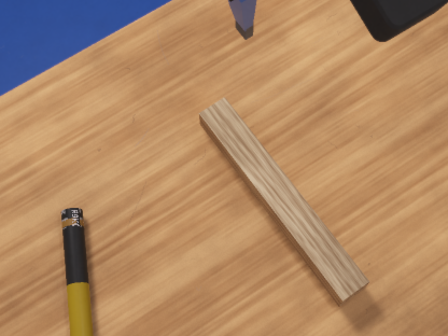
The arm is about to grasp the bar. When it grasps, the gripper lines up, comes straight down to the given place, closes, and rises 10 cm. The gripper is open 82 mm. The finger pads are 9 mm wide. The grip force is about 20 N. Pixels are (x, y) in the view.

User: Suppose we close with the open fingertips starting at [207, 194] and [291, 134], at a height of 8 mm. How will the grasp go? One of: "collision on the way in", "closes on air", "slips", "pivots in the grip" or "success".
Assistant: success
